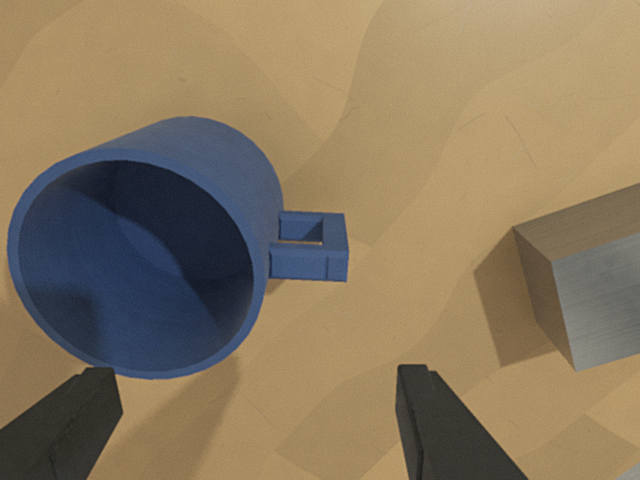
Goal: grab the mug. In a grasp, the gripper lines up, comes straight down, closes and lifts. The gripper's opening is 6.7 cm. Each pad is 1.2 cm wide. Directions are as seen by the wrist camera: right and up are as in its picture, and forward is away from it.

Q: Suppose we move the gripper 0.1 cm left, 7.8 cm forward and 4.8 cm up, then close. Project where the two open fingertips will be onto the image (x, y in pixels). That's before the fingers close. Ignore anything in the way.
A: [200, 211] and [363, 209]

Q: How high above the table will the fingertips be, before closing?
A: 2.8 cm

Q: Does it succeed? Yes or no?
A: Yes
